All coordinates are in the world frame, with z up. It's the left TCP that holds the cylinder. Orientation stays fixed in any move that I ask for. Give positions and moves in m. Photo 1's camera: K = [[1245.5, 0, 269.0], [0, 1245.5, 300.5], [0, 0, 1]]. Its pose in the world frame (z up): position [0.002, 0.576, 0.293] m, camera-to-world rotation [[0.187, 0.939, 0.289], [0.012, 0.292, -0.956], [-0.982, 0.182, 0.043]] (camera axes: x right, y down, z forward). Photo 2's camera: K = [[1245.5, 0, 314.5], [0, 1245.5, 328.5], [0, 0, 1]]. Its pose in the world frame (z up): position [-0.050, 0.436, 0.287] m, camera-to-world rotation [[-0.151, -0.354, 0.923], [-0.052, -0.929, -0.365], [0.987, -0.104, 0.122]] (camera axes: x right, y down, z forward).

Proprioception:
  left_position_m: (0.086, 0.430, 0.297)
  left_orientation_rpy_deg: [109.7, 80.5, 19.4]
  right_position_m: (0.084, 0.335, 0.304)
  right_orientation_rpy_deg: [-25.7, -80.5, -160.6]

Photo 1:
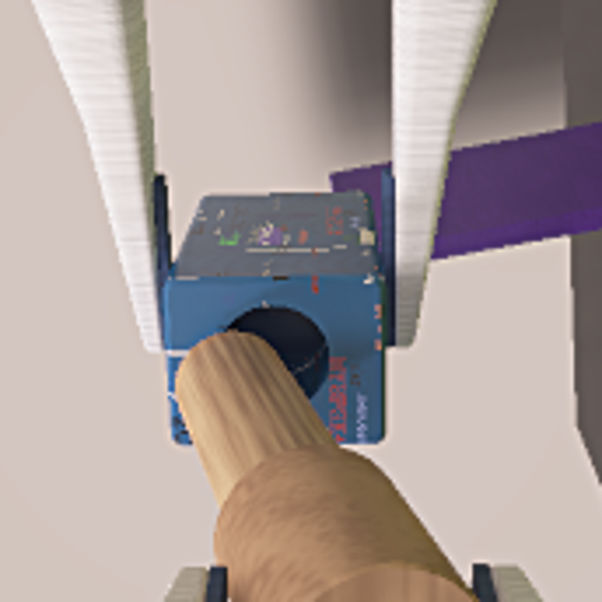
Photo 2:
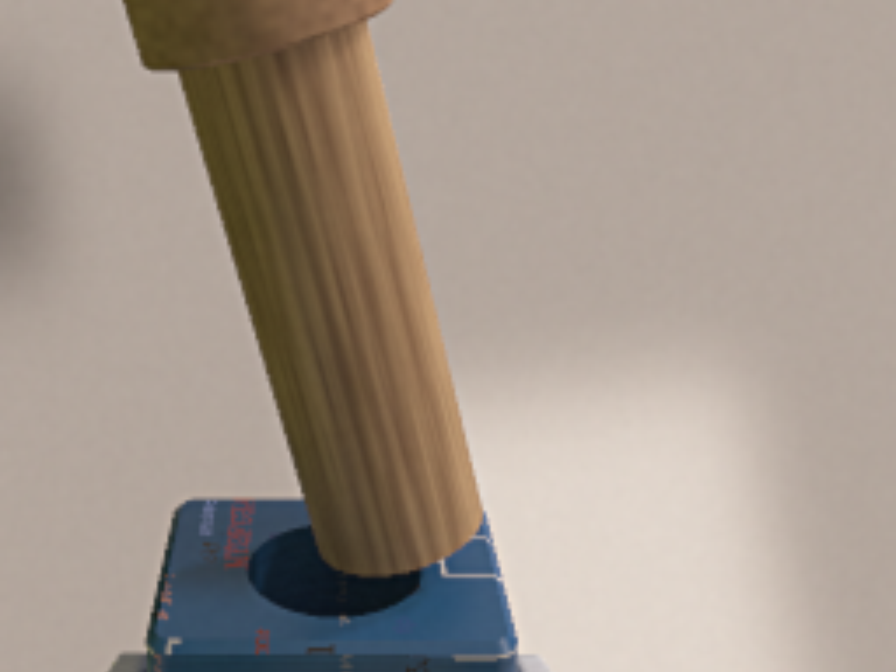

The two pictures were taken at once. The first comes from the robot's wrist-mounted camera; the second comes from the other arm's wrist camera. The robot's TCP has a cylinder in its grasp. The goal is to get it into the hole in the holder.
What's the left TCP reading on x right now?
0.086
